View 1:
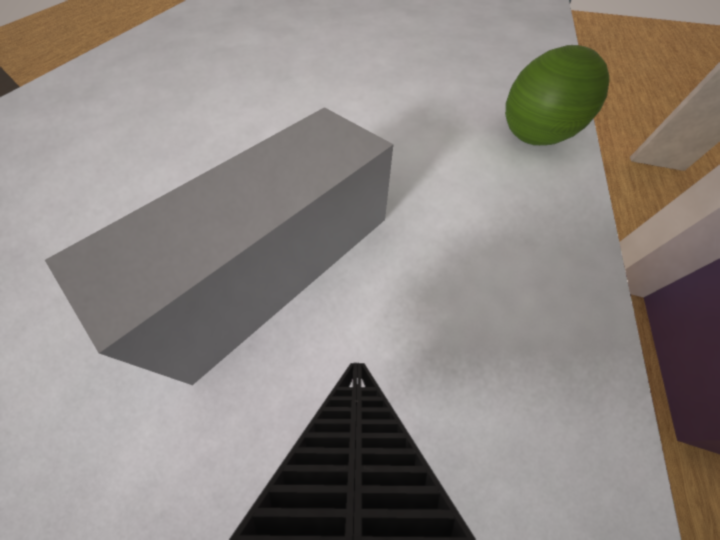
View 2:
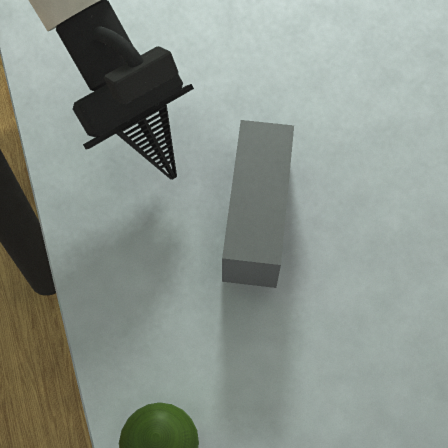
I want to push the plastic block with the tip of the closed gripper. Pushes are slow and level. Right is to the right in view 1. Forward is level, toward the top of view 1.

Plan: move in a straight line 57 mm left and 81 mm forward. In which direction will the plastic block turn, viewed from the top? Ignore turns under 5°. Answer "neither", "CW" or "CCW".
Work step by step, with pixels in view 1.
The push goes from (357, 369) to (260, 226).
In view 1, it goes mostly up.
The center of mass is at (264, 234).
The push's line passes through the center of mass.
Pushing up, through the center of mass, slides it with almost no turn.
Answer: neither

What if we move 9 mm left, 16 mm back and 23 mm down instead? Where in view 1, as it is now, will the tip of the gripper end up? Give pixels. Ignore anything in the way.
(339, 414)

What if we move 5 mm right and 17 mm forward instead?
(368, 331)
